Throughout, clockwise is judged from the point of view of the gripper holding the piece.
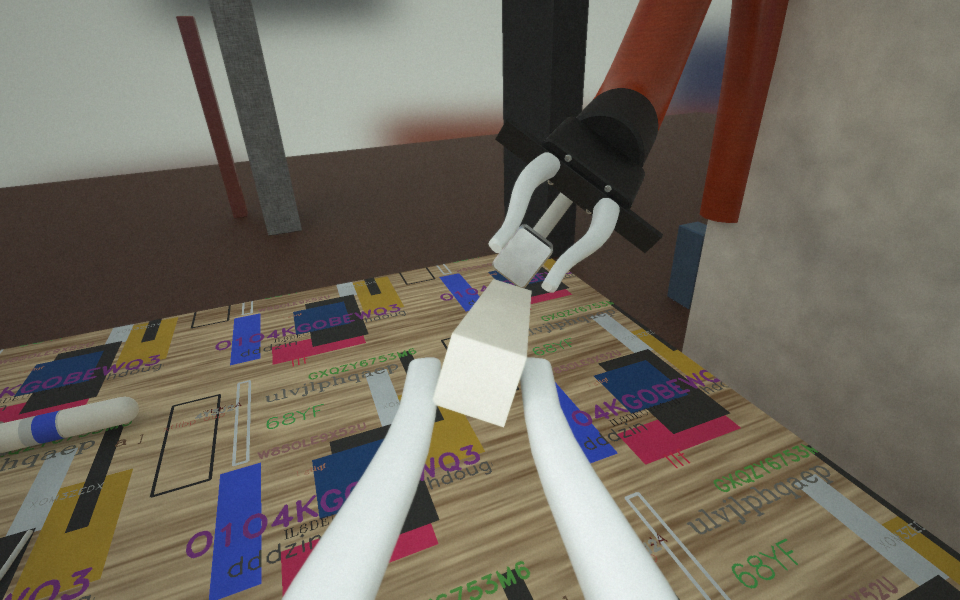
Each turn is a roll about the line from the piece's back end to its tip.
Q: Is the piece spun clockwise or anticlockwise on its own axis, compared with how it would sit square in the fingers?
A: clockwise
